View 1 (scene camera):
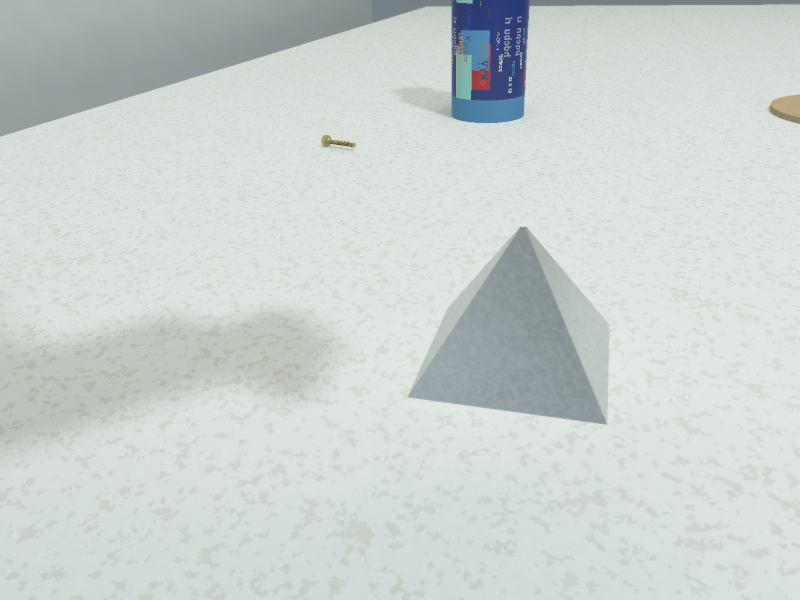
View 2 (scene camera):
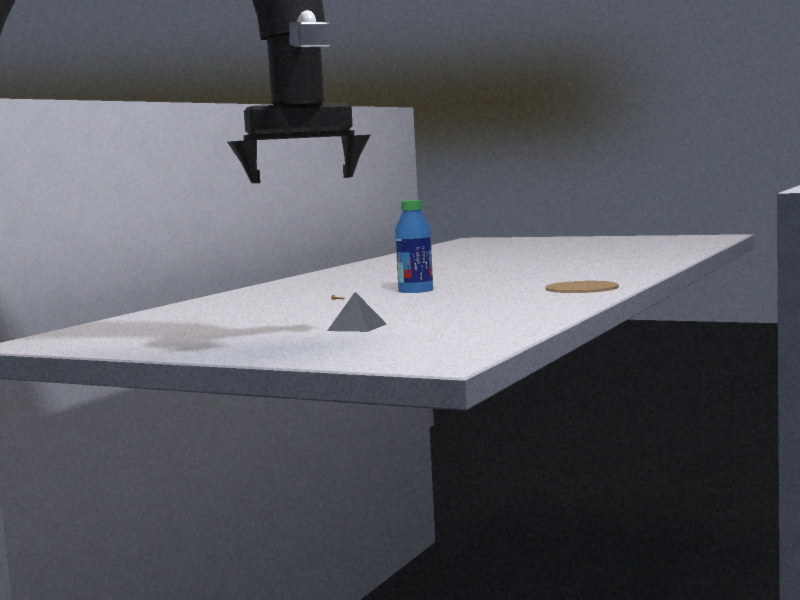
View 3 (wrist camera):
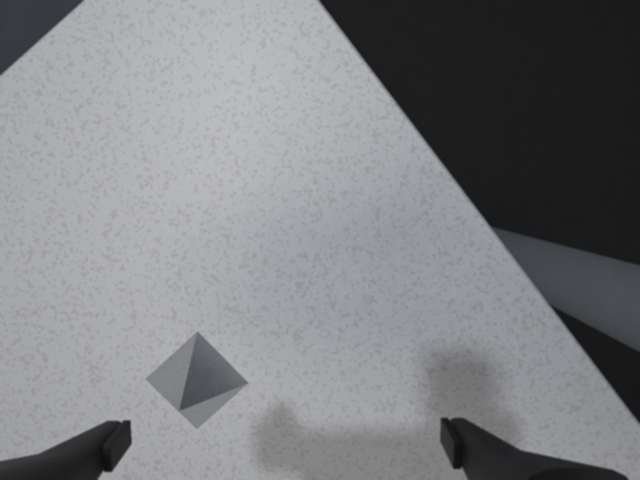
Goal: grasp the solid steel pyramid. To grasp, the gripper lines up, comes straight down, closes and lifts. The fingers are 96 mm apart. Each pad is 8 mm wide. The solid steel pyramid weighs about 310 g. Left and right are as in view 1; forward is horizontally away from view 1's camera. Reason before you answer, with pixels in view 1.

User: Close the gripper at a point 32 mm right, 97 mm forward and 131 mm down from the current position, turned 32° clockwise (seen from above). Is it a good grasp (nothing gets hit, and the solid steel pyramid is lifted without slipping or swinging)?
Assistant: Open fingertips: [348, 220] and [706, 208]
Their height above the table: 45 mm
Way in: clear.
Between the pads: nothing. They close 4 mm short of it.
Answer: No.
